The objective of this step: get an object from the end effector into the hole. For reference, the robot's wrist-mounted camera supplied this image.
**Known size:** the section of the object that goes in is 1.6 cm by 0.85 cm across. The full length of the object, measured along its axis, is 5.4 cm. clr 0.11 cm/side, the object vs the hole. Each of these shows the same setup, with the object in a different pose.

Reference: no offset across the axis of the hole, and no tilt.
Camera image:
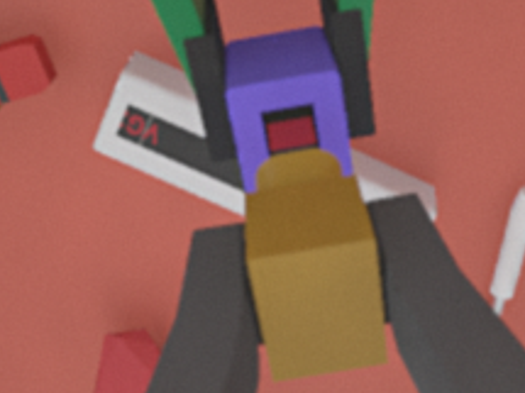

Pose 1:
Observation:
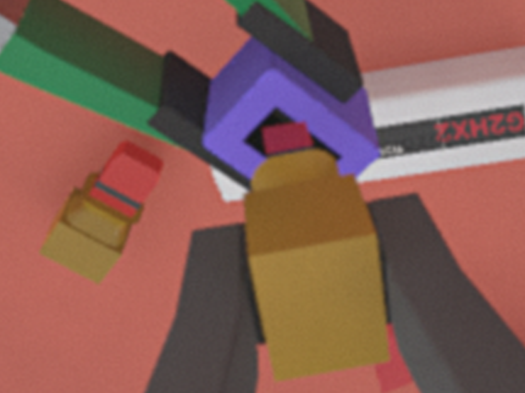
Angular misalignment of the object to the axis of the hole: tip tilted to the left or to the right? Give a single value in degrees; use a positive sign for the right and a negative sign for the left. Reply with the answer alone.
-5
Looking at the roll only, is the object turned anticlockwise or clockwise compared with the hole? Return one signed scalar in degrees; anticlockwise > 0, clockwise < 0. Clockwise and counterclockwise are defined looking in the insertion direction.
-40
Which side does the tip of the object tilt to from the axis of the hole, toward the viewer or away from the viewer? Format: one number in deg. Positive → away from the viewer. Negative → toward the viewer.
5
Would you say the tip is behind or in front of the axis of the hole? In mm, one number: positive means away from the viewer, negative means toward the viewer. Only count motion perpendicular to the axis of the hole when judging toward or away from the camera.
1
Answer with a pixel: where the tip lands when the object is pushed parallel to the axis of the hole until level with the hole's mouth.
x=288, y=151
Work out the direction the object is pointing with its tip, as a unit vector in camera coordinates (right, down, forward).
[-0.01, -0.47, 0.88]

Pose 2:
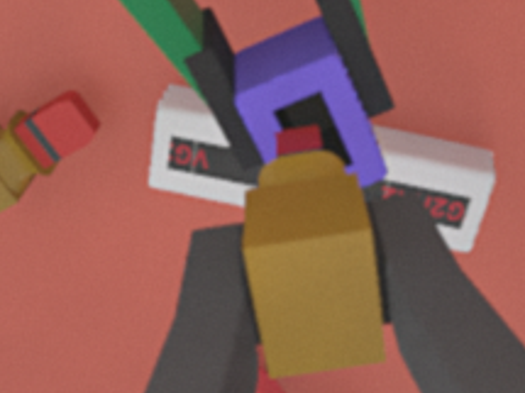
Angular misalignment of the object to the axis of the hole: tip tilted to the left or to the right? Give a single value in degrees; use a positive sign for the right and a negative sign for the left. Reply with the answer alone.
1
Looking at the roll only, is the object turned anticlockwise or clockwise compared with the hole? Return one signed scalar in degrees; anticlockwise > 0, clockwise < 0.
-14
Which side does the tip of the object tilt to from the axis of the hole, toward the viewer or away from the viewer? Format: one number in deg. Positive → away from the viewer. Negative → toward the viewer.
2
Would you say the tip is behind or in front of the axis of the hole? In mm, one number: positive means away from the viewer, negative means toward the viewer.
3
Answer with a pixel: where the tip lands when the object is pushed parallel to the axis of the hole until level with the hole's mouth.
x=300, y=152
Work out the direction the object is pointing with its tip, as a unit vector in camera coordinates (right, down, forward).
[0.05, -0.44, 0.90]

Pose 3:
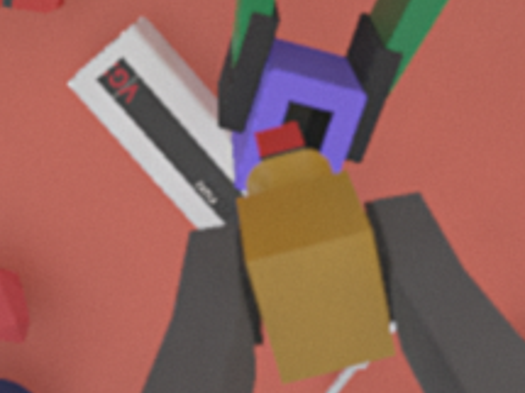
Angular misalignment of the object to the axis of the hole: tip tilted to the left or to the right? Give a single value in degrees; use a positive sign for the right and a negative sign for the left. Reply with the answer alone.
-1
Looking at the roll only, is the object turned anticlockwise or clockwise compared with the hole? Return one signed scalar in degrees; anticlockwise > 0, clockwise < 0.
30
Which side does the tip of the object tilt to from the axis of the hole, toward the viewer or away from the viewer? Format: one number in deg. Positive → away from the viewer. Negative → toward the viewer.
-2
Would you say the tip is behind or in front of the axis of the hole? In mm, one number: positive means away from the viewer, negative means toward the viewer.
-6
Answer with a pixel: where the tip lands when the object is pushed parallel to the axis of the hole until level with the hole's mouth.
x=274, y=121
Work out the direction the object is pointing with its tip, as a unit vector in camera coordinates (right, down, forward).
[-0.04, -0.46, 0.89]
